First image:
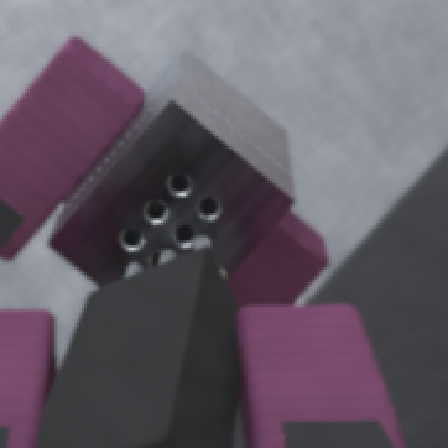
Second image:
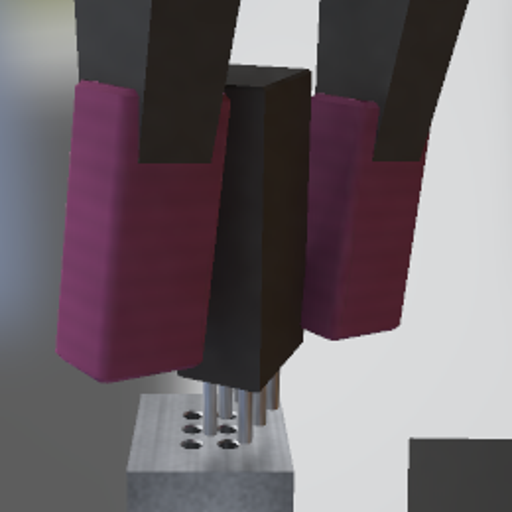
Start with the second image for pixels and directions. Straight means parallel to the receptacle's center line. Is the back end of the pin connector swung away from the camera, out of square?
No

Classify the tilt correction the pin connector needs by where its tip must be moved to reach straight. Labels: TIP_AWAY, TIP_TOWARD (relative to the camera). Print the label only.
TIP_TOWARD

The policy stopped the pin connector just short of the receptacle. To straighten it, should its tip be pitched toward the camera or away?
Its tip should be pitched toward the camera.

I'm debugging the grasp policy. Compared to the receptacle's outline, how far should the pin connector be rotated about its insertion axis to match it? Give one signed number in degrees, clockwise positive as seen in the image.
-25°

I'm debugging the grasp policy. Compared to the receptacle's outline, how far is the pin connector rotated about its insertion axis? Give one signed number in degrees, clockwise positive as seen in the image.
25°

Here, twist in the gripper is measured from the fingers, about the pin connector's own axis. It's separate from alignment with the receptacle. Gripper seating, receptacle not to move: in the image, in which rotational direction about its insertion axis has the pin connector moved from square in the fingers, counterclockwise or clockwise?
Counterclockwise

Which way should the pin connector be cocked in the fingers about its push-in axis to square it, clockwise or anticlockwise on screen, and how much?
clockwise, 26°

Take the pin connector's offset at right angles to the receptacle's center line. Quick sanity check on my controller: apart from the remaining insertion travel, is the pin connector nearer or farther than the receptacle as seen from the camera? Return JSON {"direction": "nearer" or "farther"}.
{"direction": "nearer"}

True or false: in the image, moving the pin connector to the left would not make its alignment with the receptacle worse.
True
